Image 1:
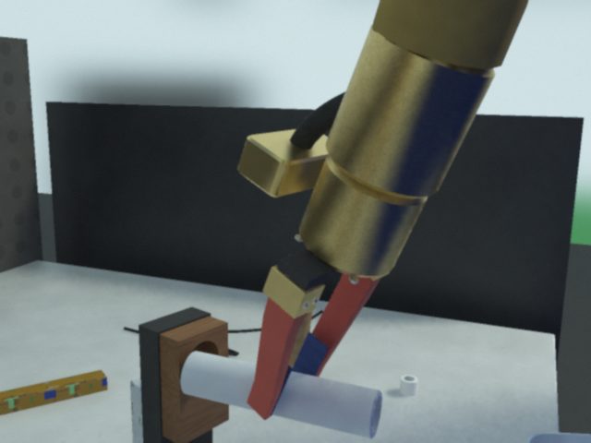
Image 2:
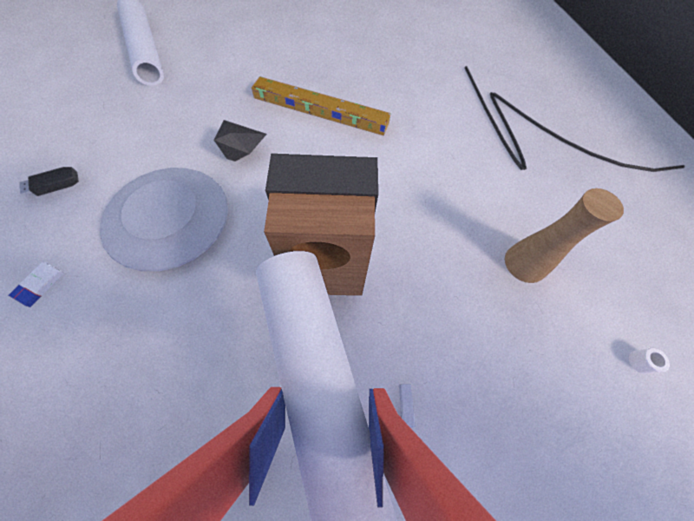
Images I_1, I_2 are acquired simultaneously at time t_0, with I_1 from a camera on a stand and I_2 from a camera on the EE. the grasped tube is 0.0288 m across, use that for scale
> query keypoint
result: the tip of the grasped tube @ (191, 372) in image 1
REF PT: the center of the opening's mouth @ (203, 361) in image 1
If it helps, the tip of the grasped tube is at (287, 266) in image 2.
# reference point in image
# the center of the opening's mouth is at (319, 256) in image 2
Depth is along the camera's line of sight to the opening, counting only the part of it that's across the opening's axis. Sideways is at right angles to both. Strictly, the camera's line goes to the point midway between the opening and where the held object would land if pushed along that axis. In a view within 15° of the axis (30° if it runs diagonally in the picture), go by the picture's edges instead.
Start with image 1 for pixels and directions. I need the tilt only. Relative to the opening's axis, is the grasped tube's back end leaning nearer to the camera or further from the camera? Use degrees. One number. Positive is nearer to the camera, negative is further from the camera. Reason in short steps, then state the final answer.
If it were straight, the grasped tube would be seen about 47° from end-on
It's seen about 64° from end-on
Its back end leans 64 - 47 = 17° further from the camera, so its tip points nearer to the camera
Answer: -17
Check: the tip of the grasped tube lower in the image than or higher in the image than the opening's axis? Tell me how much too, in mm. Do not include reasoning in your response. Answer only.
lower, 9.7 mm
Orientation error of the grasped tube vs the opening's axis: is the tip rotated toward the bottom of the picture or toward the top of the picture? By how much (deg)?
down, 9 degrees
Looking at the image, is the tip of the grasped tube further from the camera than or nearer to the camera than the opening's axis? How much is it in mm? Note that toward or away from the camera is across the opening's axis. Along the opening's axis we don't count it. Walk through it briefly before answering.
Image 1: tip at (191, 372), opening at (203, 361)
Image 2: tip at (287, 266), opening at (319, 256)
Let g be the gap along the axis, d the offset away from image 1's camera, and s the offset downward in image 1
s ≈ 9.7 mm
In image 1 it looks -4.2 mm out along the axis: 0.74 g + 0.68 d - 0.01 s = -4.2
In image 2 it looks -14.9 mm across the axis (right is positive): 0.86 d - 0.51 s = -14.9
Solving: g = 5.1 mm, d = -11.6 mm
Answer: nearer, 11.6 mm
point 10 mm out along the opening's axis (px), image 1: (213, 365)
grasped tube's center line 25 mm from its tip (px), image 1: (225, 380)
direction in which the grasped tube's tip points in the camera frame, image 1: [-0.94, -0.12, 0.33]
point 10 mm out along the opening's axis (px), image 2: (318, 276)
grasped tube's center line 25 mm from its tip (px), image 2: (300, 316)
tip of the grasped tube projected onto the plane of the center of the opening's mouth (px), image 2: (288, 256)
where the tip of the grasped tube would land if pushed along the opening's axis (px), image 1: (186, 370)
